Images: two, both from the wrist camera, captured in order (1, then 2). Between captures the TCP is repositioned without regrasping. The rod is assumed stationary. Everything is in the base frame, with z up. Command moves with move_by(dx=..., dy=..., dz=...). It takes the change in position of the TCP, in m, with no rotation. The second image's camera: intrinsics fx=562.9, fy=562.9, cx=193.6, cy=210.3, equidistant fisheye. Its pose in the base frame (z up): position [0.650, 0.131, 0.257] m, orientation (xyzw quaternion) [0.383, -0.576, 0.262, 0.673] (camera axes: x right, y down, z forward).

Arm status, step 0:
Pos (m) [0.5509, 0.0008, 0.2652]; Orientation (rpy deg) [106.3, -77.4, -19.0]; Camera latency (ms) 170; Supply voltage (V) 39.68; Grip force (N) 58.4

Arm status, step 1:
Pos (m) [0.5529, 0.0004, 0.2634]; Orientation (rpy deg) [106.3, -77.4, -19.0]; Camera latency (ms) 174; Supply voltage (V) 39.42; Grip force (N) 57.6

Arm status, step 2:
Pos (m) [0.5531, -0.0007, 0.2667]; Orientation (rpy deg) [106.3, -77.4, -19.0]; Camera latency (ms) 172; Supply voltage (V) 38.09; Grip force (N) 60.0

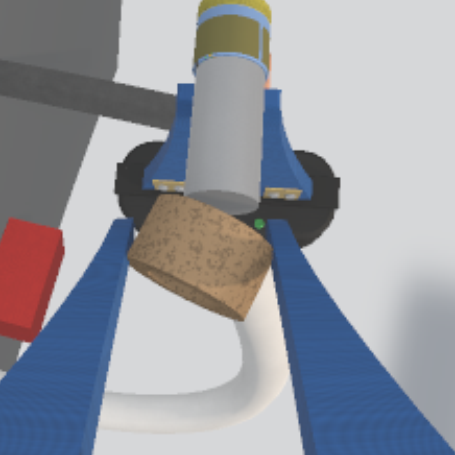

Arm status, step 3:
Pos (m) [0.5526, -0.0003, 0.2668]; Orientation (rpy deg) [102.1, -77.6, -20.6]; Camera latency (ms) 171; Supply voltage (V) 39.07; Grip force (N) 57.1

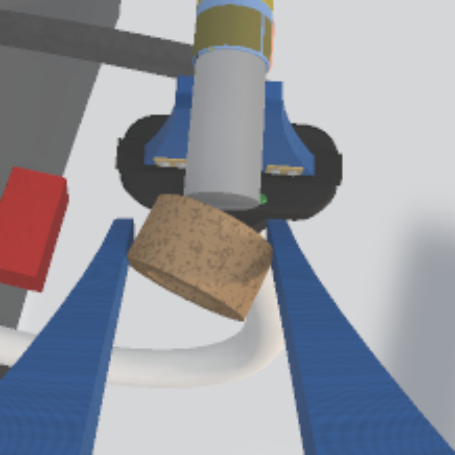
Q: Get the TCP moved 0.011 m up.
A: move_by(dx=0.0000, dy=0.0000, dz=0.0110)
